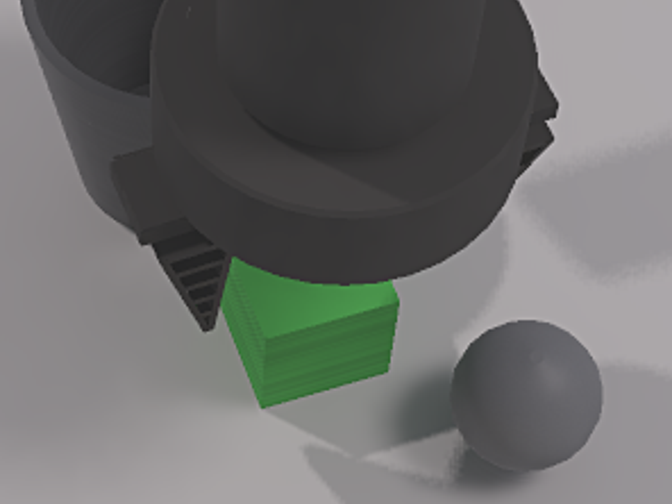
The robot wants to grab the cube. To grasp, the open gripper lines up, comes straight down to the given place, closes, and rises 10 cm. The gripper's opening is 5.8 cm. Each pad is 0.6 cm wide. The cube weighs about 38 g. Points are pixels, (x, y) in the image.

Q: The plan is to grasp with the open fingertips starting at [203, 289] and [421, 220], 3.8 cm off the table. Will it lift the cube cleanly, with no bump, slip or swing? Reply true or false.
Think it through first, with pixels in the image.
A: Way in: clear.
Between the pads: nothing. They close 0.4 cm short of it.
Answer: false
